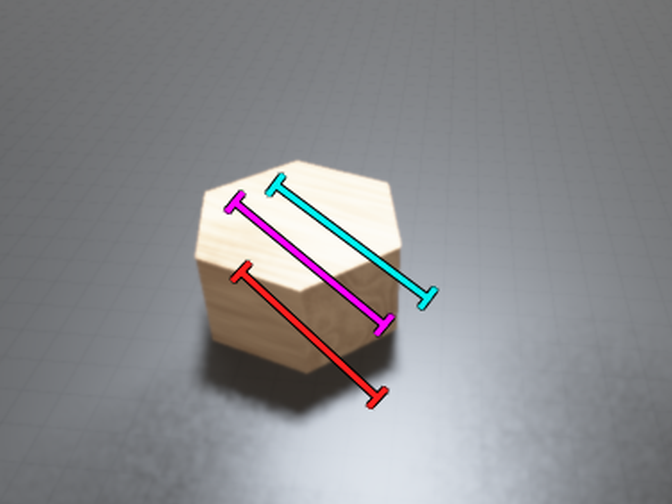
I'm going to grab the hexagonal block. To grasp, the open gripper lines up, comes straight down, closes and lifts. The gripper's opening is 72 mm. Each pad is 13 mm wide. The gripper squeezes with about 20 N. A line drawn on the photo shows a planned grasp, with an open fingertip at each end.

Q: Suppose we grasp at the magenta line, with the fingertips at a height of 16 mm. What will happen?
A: It's held firmly, and lifts cleanly.
